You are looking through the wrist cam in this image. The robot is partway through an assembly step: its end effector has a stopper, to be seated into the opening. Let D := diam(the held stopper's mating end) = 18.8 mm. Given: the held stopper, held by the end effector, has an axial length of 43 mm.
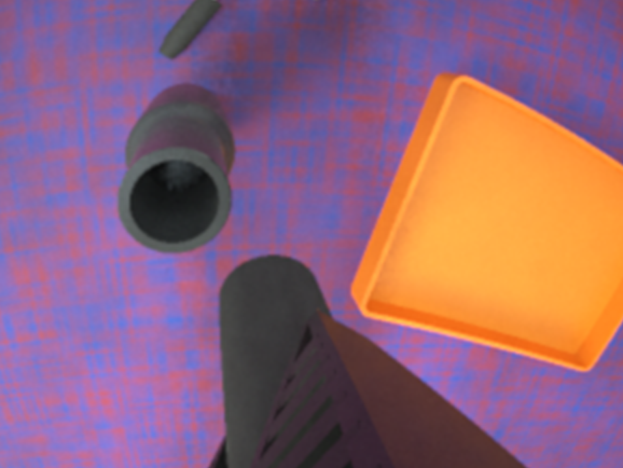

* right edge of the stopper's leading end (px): (319, 293)
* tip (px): (269, 297)
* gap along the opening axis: 32 mm
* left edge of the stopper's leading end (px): (218, 304)
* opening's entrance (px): (174, 202)
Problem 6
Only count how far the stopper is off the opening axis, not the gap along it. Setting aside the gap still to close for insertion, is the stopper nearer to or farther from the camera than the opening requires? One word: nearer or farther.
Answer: farther
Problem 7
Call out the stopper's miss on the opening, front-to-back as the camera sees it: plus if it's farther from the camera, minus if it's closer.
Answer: +9 mm
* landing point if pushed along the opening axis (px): (250, 232)
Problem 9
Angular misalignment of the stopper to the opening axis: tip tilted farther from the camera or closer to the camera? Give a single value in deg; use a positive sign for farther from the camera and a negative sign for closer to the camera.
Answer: -7
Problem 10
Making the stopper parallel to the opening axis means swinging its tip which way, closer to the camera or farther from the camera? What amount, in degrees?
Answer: farther, 7 deg
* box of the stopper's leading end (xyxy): [218, 254, 318, 336]
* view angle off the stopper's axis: 36 deg
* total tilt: 7 deg
